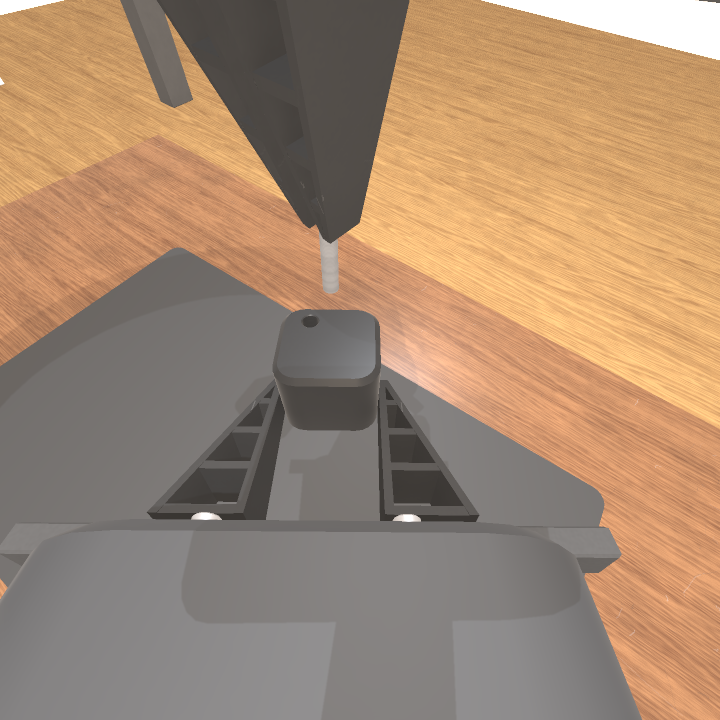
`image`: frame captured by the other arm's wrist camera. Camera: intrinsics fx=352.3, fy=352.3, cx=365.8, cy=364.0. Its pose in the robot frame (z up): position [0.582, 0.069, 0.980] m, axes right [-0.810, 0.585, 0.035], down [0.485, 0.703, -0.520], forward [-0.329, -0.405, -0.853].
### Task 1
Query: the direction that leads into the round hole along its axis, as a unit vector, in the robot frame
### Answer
[0.06, 0.11, -0.99]
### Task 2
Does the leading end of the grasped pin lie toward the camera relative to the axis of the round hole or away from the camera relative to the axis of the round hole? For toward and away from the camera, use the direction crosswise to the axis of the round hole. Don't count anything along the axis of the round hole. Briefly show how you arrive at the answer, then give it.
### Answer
Tip at (330, 288), round hole at (310, 321)
Gap along the axis ≈ 7.7 mm
Pushed straight in, it lands at (332, 309)
Its miss has a component of 9.7 px away from the camera
Scale that way ≈ 2.46 px/mm
Offset = 9.7 / 2.46 = 3.9 mm
So: Away
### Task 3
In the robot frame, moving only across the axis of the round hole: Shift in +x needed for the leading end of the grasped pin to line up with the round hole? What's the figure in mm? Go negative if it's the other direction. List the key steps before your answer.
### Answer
Move right ≈ -6.6 mm, along [-0.89, 0.46, 0.00]
Move away from the camera ≈ -3.9 mm, along [-0.45, -0.88, -0.12]
x: -6.6 × -0.89 + -3.9 × -0.45 = 7.6 mm
So: 7.6
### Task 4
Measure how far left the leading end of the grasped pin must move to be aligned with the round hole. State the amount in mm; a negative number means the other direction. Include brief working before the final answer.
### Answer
Tip at (330, 288), round hole at (310, 321)
Gap along the axis ≈ 7.7 mm
Pushed straight in, it lands at (332, 309)
Its miss has a component of 23.5 px right
Scale that way ≈ 3.56 px/mm
Offset = 23.5 / 3.56 = 6.6 mm
So: 6.6
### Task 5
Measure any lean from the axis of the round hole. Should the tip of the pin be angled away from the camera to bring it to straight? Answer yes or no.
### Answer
no
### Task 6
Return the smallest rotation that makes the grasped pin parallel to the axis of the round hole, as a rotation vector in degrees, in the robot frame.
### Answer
[3, -1, 0]
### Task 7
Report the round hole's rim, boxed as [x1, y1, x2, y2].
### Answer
[301, 315, 318, 326]
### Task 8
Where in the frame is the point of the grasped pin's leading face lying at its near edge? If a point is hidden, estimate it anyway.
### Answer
(331, 293)
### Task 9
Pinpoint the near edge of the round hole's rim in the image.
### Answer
(310, 326)
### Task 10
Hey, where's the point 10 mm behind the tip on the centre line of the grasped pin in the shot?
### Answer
(329, 257)
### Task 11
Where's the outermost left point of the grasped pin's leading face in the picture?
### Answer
(322, 288)
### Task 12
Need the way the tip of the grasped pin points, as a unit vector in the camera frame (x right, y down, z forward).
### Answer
[-0.05, 0.57, 0.82]
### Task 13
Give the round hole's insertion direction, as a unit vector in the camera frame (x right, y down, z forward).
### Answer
[-0.02, 0.62, 0.79]
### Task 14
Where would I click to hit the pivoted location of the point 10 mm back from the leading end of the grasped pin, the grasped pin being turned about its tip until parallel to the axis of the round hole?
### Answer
(328, 256)
